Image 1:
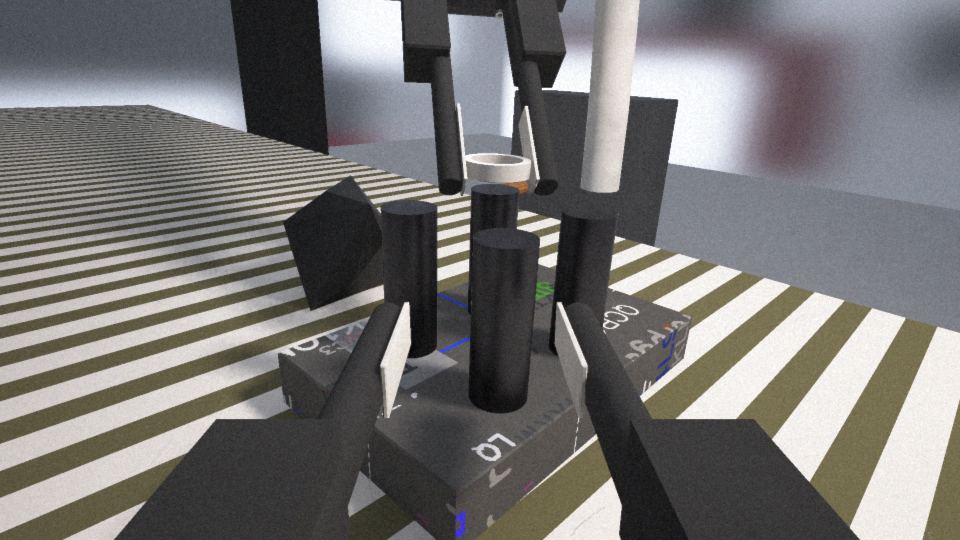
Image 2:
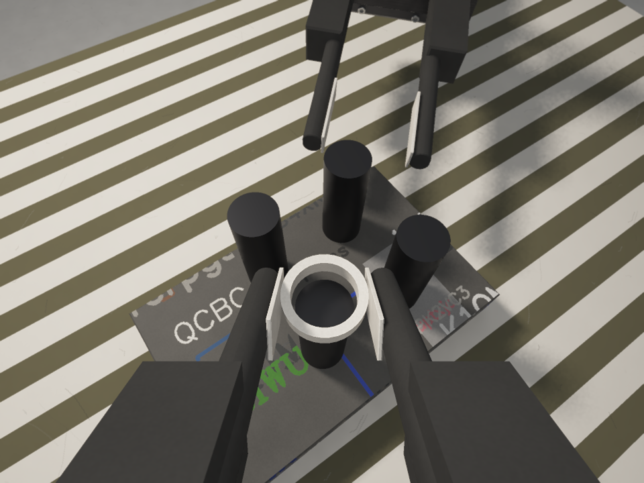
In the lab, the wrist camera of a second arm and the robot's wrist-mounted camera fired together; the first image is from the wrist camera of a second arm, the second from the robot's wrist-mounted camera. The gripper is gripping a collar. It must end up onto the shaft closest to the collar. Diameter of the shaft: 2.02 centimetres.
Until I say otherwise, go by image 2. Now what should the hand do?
It's lined up and straight, so push it straight on.
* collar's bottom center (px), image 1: (496, 175)
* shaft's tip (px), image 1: (495, 189)
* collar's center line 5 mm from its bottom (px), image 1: (496, 163)
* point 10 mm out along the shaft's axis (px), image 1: (496, 165)
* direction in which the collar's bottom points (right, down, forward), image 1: [-0.05, 0.93, 0.37]
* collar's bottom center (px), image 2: (324, 301)
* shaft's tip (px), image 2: (324, 306)
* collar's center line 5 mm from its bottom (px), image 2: (324, 296)
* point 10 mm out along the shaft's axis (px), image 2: (325, 296)
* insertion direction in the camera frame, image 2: [-0.01, 0.47, 0.89]
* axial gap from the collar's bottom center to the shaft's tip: 6 mm
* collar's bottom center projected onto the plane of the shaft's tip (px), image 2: (324, 306)
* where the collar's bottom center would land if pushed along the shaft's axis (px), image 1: (495, 189)

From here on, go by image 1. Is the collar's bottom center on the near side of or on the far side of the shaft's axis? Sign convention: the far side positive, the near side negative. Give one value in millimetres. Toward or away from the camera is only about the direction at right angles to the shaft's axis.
0

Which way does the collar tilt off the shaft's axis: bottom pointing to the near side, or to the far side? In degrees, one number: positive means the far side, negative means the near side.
0
